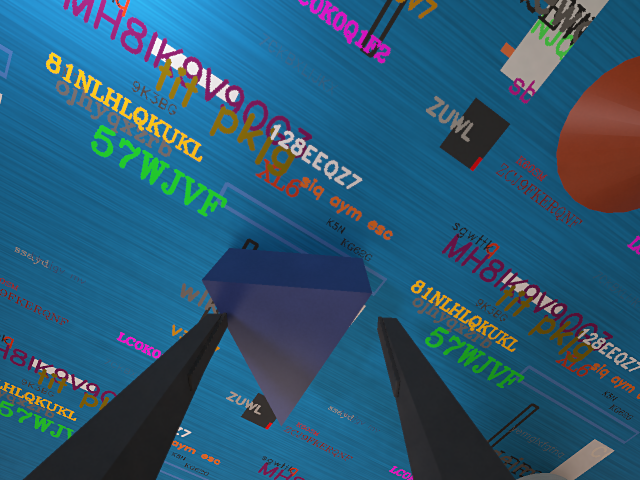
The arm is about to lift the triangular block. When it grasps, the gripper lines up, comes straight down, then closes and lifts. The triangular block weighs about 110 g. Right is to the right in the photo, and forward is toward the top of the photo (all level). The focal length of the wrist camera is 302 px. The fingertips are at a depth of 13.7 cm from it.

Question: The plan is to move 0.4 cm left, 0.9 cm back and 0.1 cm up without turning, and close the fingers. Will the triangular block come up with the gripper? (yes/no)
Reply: no
